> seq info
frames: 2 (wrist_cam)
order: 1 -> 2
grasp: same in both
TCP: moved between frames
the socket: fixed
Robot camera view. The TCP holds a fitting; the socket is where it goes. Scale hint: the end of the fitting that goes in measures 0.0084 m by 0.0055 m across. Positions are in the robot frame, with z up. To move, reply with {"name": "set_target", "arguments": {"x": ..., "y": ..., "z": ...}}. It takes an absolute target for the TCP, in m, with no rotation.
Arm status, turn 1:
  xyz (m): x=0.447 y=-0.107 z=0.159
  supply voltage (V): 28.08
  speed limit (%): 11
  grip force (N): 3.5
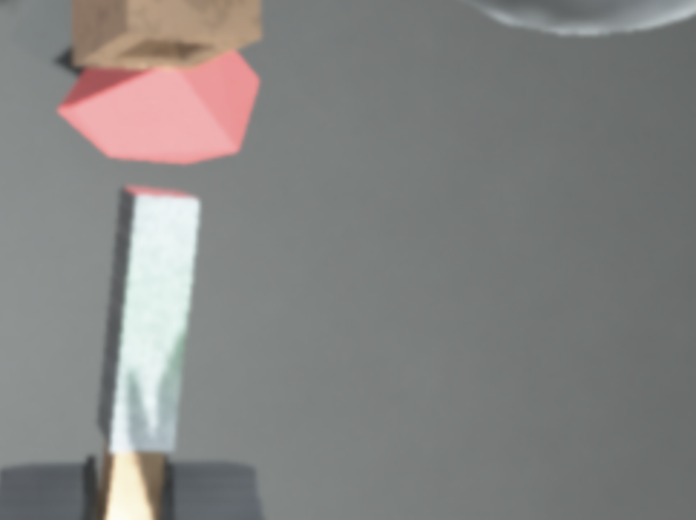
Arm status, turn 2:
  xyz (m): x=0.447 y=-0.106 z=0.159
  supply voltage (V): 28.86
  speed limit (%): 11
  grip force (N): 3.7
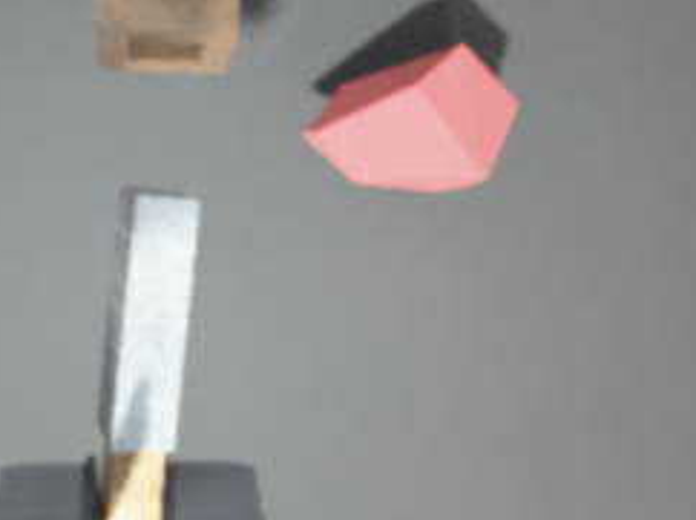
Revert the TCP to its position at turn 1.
{"name": "set_target", "arguments": {"x": 0.447, "y": -0.107, "z": 0.159}}
